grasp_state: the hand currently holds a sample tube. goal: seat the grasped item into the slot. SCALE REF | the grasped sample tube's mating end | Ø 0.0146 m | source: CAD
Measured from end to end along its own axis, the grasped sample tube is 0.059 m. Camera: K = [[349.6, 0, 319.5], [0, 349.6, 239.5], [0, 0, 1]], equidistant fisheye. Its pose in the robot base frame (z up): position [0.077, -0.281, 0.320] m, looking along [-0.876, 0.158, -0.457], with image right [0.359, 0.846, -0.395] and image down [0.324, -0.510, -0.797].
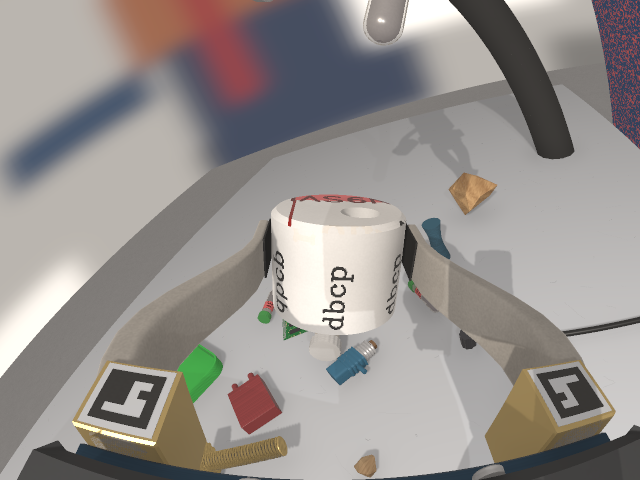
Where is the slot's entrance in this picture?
(360, 212)
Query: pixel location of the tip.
(379, 42)
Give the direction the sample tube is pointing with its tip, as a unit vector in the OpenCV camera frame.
[-0.23, 0.97, 0.07]
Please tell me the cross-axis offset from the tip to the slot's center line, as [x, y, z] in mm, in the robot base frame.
[-4.6, -1.7, 0.9]
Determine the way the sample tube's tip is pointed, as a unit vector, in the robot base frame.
[0.17, -0.68, -0.71]
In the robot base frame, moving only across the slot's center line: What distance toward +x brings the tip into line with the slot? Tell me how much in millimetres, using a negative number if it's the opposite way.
-4.6
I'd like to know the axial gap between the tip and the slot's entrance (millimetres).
63.2
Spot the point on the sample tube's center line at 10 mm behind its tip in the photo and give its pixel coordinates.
(384, 20)
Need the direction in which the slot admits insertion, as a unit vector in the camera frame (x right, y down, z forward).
[-0.03, 0.94, 0.34]
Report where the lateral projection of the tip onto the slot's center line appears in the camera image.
(368, 43)
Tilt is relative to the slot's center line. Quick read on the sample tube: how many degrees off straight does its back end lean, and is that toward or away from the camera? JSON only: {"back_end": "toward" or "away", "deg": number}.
{"back_end": "away", "deg": 17}
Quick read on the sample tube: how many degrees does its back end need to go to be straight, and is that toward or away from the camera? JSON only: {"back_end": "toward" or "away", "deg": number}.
{"back_end": "toward", "deg": 17}
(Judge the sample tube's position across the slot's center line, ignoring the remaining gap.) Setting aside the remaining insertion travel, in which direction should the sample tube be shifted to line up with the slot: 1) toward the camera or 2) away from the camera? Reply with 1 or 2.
2
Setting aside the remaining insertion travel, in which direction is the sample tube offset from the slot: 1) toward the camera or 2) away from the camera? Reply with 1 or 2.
1
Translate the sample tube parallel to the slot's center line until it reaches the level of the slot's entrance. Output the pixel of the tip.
(370, 215)
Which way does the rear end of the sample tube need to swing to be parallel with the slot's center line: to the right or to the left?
left
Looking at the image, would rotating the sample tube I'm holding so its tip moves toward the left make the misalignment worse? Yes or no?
Yes
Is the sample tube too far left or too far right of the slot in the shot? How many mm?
Right, 3.9 mm
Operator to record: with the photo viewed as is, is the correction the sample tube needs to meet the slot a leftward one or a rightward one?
Leftward
